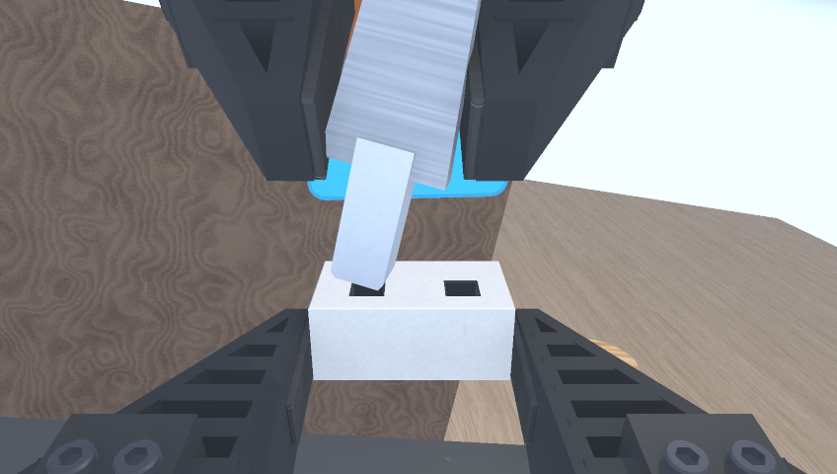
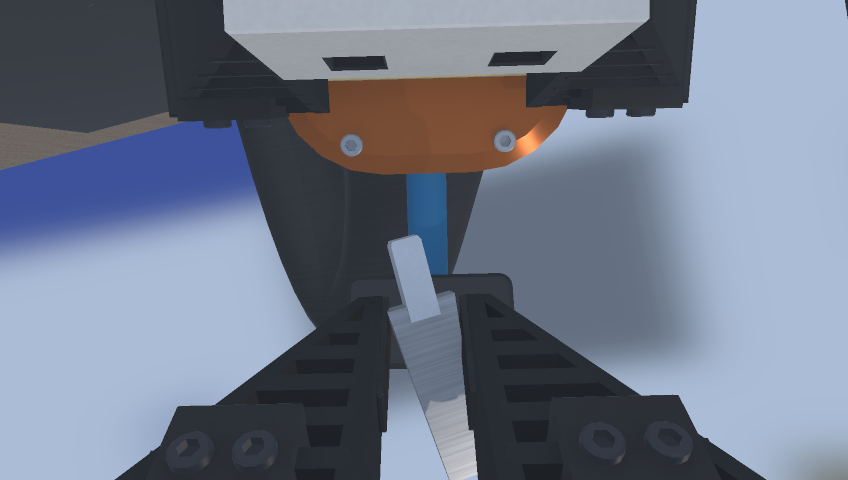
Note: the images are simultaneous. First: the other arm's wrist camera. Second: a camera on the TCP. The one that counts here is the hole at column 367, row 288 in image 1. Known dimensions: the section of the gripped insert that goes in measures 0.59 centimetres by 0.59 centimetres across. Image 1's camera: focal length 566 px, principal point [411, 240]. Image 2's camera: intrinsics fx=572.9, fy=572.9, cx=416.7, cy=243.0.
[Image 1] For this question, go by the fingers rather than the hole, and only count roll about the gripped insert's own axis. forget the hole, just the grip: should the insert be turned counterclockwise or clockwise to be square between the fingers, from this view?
counterclockwise
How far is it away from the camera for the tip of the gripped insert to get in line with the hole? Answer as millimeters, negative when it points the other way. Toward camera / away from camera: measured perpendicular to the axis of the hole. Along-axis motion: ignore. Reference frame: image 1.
43.3
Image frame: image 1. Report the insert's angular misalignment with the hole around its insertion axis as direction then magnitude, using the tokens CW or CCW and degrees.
CW 11
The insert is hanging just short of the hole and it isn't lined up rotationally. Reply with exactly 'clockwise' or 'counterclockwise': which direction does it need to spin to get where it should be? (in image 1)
counterclockwise
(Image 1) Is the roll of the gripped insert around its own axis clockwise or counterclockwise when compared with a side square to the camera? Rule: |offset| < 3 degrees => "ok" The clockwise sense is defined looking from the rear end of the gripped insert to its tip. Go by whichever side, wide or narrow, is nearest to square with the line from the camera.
Clockwise
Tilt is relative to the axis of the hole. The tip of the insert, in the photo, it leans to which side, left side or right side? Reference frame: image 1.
left
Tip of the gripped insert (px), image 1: [362, 275]
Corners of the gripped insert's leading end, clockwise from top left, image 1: [347, 260], [388, 273], [377, 290], [334, 277]
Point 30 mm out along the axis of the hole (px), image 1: [362, 138]
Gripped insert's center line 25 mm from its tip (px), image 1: [412, 48]
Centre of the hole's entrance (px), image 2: [356, 63]
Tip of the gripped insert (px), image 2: [402, 238]
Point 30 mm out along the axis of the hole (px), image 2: [365, 321]
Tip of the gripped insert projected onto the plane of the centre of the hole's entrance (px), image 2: [399, 114]
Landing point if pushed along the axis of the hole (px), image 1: [368, 440]
